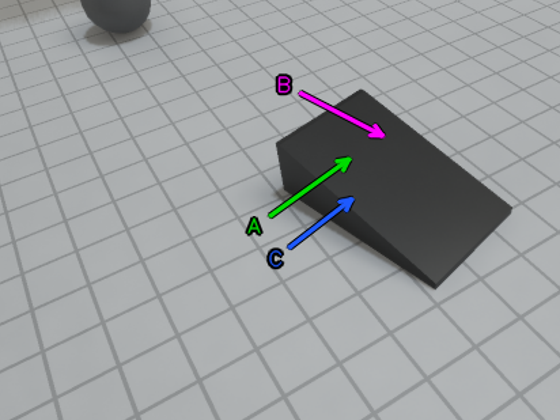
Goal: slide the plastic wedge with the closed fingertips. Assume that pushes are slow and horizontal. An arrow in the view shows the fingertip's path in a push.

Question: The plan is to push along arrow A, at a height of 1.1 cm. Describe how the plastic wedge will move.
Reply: It slides, and turns clockwise by about 20° (seen from above).
